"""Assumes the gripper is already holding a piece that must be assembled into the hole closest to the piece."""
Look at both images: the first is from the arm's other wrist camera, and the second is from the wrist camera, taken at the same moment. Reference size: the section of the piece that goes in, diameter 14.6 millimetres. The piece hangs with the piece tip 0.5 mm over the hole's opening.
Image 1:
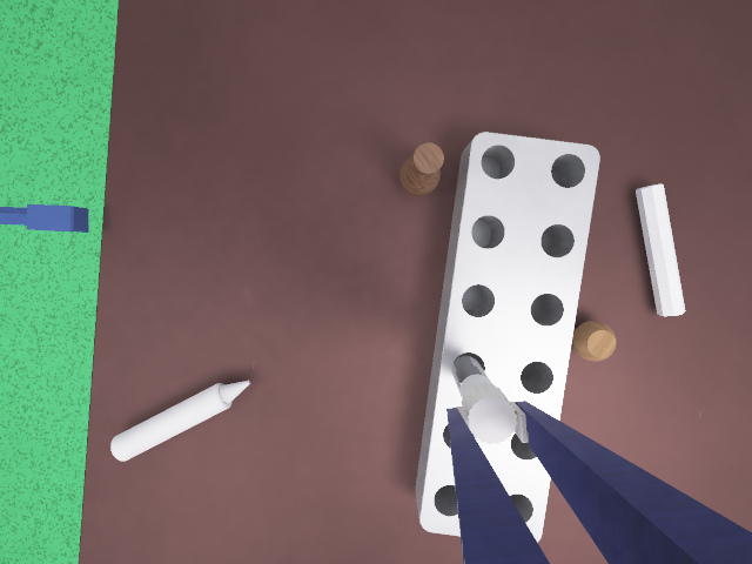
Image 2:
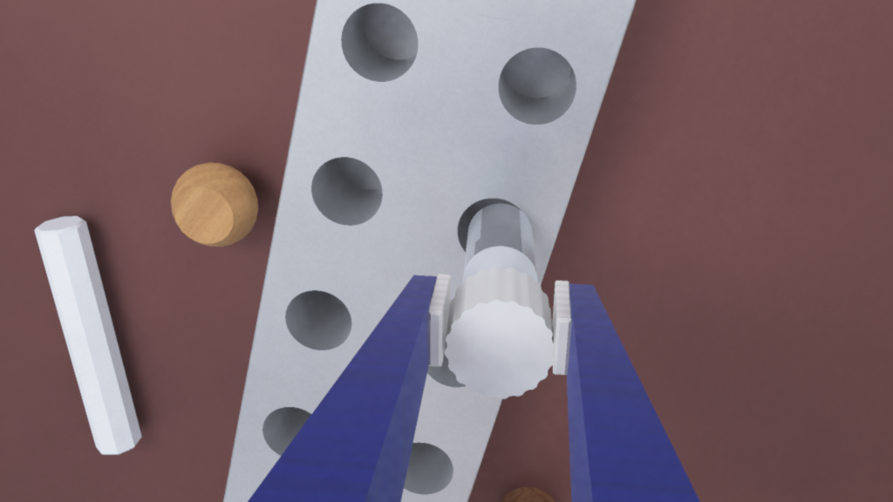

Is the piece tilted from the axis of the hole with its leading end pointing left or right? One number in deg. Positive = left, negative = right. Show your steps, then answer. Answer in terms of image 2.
Leading end at (500, 232)
50 mm back along its center line: (499, 328)
If it were straight, that would be at (488, 338)
The difference has a component of 10.4 px right
At about 5.73 px/mm, that's 10.4 / 5.73 = 1.8 mm
Its rear end leans asin(1.8 / 50) = 2° that way, so its leading end points left
Final answer: +2
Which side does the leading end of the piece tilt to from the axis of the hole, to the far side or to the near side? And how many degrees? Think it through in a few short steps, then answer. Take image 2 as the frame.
Leading end at (500, 232)
50 mm back along its center line: (499, 328)
If it were straight, that would be at (488, 338)
The difference has a component of 11.1 px to the near side
At about 5.04 px/mm, that's 11.1 / 5.04 = 2.2 mm
Its rear end leans asin(2.2 / 50) = 3° that way, so its leading end points to the far side
Final answer: Far side, 3°
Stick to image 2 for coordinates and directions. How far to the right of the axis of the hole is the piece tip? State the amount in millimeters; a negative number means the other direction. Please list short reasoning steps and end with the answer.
Leading end at (500, 232), hole at (493, 232)
Gap along the axis ≈ 0.5 mm
Pushed straight in, it lands at (500, 231)
Its miss has a component of 6.9 px right
Scale that way ≈ 4.37 px/mm
Offset = 6.9 / 4.37 = 1.6 mm
Final answer: +1.6
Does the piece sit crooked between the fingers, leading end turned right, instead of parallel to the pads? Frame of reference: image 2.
No
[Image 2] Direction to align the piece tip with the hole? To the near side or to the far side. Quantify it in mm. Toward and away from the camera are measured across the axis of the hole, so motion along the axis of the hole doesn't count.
Far side, 0.3 mm
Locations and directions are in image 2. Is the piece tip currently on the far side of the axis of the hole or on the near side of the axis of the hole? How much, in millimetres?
Near side, 0.3 mm
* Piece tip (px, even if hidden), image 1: (465, 369)
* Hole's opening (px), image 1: (468, 368)
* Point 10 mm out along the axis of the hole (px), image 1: (473, 374)
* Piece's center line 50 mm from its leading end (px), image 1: (487, 411)
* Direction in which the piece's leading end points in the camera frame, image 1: [0.05, -0.10, 0.99]
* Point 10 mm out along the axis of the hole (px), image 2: (491, 249)
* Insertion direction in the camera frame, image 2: [0.10, -0.39, 0.92]
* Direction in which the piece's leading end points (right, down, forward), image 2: [0.06, -0.35, 0.93]
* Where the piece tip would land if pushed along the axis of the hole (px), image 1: (465, 369)
